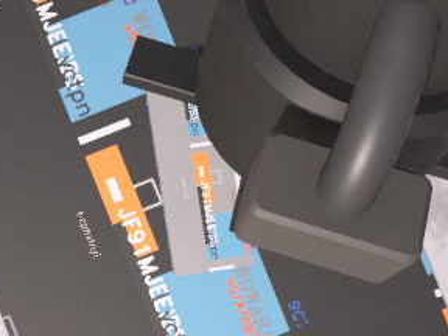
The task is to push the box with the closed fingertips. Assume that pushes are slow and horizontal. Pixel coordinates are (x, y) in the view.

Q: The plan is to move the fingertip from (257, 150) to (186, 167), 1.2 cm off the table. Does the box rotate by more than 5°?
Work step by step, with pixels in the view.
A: In the view, it goes mostly left.
The center of mass is at (197, 177).
The push's line passes above the center of mass.
Pushing left, above the center of mass, turns it counterclockwise.
Answer: Yes.
